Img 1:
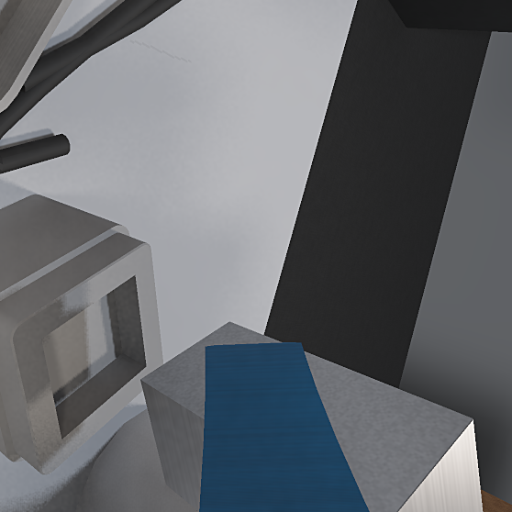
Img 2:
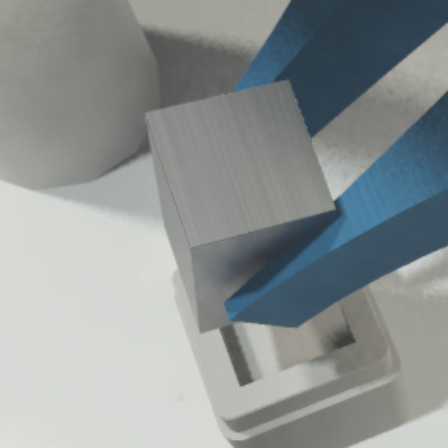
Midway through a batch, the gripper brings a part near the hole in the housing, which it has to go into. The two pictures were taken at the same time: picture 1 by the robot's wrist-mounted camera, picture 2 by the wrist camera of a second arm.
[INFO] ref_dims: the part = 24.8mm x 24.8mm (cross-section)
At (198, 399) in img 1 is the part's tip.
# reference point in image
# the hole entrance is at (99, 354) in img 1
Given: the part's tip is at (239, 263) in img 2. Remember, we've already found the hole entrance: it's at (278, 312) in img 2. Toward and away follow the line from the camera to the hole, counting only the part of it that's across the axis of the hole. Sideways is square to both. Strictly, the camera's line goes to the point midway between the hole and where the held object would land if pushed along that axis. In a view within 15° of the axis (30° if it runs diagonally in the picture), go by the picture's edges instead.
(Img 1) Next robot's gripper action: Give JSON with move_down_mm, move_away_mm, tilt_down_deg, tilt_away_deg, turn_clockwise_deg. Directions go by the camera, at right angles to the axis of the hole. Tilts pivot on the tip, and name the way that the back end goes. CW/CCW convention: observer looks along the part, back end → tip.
{"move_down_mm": 2.2, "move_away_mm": -2.6, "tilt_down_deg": -1, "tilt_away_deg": 15, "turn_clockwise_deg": -1}
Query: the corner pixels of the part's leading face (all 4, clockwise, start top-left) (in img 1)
(139, 379), (229, 321), (248, 417), (165, 484)
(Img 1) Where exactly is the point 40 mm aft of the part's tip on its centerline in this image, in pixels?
(360, 495)
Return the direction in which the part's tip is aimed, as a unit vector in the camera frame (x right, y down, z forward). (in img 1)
[-0.62, -0.04, 0.78]
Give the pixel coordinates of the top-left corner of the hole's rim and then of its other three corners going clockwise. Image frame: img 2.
(203, 284), (314, 242), (355, 342), (240, 387)
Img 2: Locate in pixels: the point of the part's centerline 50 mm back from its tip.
(241, 168)
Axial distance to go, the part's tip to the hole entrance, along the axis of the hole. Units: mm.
27 mm
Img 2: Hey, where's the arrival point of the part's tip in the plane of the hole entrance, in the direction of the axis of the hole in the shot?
(264, 314)
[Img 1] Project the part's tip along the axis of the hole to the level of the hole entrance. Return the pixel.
(110, 349)
